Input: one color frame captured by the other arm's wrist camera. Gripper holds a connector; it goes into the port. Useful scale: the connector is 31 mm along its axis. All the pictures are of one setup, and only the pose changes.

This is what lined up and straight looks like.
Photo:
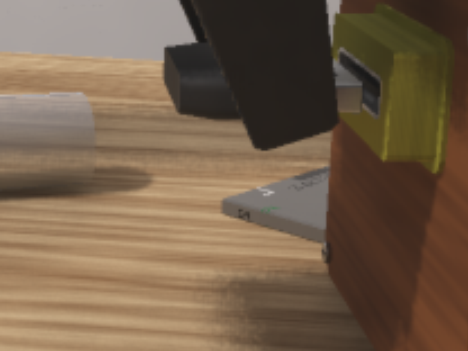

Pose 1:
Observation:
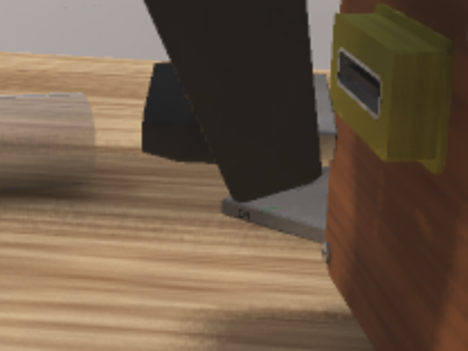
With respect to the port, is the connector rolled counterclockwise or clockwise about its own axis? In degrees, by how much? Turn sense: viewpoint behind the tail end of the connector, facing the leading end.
clockwise, 7.3 degrees
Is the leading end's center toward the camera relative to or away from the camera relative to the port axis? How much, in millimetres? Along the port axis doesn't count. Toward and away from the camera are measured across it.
toward, 11.3 mm
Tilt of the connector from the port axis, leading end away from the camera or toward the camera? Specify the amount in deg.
toward, 8.4 degrees
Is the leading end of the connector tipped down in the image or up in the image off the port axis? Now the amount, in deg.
down, 2.3 degrees
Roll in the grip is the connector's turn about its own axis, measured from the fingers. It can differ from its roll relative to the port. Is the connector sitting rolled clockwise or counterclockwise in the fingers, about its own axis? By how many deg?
counterclockwise, 0.1 degrees
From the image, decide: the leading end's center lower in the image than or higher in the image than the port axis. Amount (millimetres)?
lower, 5.9 mm
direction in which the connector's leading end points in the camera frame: [1.00, 0.05, -0.01]

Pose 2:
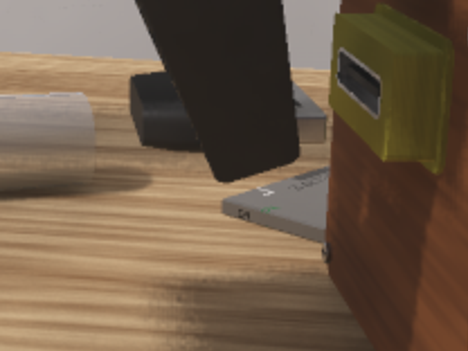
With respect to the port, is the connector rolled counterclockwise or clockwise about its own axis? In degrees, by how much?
0.0 degrees
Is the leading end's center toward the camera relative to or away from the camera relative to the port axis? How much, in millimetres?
away, 0.9 mm
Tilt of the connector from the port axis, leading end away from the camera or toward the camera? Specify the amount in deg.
away, 0.7 degrees
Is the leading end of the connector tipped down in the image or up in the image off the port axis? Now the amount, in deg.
up, 0.1 degrees
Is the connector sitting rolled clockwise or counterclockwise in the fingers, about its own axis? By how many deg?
0.0 degrees
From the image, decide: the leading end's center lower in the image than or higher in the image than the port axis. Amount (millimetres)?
lower, 5.3 mm
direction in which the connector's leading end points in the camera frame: [0.99, 0.01, 0.14]

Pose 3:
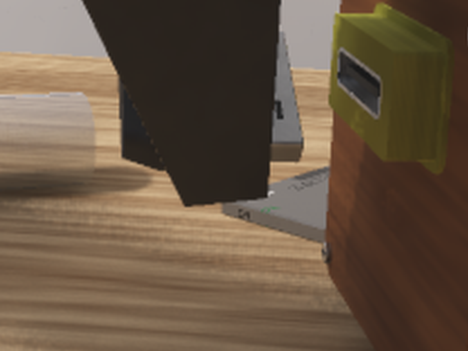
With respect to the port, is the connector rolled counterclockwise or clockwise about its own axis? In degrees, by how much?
clockwise, 32.8 degrees
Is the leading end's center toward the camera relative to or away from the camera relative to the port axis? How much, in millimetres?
away, 2.9 mm
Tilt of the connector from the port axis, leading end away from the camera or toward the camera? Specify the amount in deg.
away, 0.6 degrees
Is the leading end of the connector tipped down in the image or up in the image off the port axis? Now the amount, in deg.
down, 0.9 degrees
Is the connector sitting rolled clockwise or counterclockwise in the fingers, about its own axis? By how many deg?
clockwise, 0.1 degrees
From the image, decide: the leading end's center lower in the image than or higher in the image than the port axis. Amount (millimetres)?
lower, 2.5 mm
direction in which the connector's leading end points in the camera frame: [0.99, 0.03, 0.14]

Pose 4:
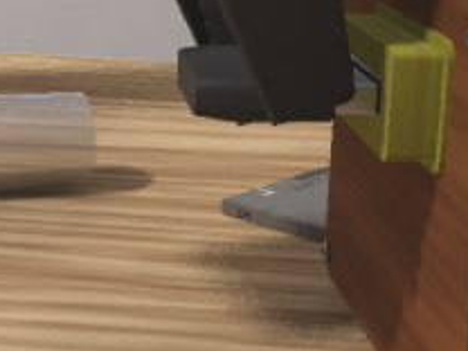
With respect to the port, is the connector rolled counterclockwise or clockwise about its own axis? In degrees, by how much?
0.0 degrees
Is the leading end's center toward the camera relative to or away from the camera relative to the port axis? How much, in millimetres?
0.0 mm
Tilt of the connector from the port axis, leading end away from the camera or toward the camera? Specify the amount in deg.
toward, 0.1 degrees
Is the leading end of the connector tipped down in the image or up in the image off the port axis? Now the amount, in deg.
down, 0.1 degrees
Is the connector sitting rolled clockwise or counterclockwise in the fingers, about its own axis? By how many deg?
clockwise, 14.1 degrees
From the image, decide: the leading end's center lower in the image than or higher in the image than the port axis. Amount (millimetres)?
lower, 0.3 mm
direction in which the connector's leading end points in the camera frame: [0.99, 0.01, 0.13]

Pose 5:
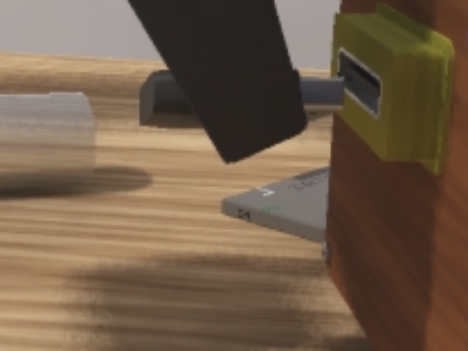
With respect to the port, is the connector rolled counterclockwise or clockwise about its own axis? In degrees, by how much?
counterclockwise, 18.4 degrees
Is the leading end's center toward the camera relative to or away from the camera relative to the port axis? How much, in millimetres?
toward, 6.8 mm
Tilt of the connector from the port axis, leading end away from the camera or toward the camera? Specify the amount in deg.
0.0 degrees
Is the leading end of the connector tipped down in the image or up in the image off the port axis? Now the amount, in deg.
0.0 degrees
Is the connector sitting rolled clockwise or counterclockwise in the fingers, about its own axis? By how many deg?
counterclockwise, 9.8 degrees
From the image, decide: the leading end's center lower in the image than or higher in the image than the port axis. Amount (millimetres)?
lower, 3.7 mm
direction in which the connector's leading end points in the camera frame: [0.99, 0.01, 0.13]

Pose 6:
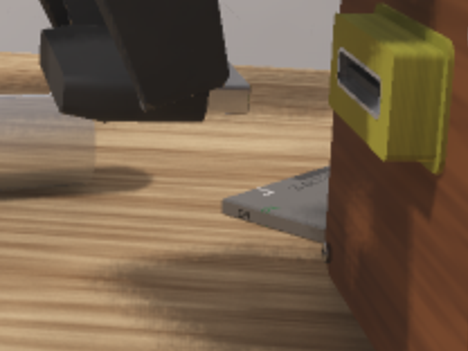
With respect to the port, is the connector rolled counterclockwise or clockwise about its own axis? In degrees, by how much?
clockwise, 6.1 degrees
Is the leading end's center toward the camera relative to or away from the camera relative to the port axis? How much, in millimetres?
toward, 1.9 mm
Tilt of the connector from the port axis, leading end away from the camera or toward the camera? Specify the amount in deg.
away, 8.0 degrees
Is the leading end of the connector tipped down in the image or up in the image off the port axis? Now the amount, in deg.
down, 0.6 degrees
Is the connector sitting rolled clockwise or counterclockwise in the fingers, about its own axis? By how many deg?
clockwise, 23.3 degrees
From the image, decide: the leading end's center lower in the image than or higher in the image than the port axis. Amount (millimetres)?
higher, 1.0 mm
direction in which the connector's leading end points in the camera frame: [0.96, 0.02, 0.27]

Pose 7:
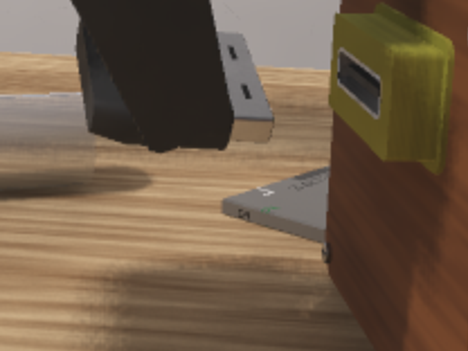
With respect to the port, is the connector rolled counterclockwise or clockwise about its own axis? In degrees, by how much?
clockwise, 20.7 degrees
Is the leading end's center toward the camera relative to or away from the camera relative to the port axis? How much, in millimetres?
away, 2.2 mm
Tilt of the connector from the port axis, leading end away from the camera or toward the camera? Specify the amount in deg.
away, 6.4 degrees
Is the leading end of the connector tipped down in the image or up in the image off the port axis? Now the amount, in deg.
down, 3.2 degrees
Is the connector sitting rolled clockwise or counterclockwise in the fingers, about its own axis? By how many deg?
clockwise, 20.1 degrees
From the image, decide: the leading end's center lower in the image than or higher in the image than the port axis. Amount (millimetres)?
lower, 1.1 mm
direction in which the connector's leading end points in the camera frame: [0.97, 0.06, 0.24]
